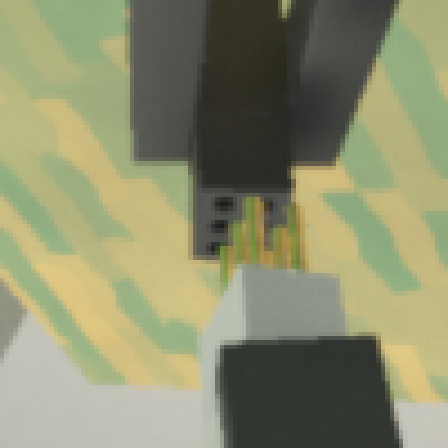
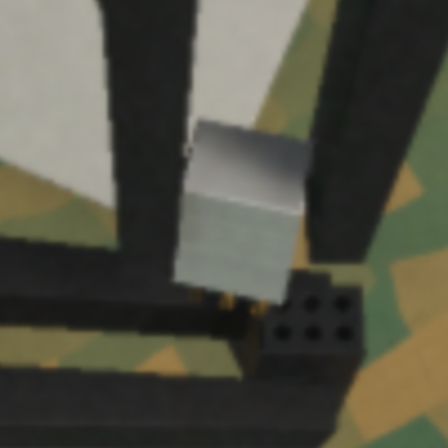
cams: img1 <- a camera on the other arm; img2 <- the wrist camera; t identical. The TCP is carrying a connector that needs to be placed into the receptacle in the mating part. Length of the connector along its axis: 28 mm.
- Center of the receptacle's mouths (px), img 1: (241, 227)
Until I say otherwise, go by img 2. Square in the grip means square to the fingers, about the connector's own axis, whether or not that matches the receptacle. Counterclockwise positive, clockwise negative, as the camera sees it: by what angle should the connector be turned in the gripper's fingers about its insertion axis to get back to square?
13°
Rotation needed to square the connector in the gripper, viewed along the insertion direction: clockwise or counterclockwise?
Counterclockwise
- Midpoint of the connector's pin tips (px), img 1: (259, 229)
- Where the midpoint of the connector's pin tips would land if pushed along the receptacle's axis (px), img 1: (256, 164)
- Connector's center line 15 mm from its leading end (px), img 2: (239, 227)
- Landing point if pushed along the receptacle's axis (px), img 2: (226, 312)
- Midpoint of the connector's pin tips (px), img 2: (231, 289)
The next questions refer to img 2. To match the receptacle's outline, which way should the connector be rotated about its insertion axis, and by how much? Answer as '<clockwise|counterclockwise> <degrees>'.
counterclockwise 13
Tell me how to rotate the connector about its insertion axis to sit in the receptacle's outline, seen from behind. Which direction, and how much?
Counterclockwise, 13 degrees
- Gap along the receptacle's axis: 6.7 mm
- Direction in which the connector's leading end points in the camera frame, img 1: [-0.02, -0.76, 0.65]
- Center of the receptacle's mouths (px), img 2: (312, 317)
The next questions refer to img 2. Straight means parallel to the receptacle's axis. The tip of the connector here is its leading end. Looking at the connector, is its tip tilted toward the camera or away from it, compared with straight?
toward
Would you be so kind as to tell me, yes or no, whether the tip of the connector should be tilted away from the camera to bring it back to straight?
Yes
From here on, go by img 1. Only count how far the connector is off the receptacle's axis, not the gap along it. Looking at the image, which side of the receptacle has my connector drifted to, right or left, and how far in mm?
Right, 1.6 mm
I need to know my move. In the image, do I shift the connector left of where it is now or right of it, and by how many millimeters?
Left of it, 1.6 mm
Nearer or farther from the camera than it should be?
nearer
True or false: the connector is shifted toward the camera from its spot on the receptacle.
True
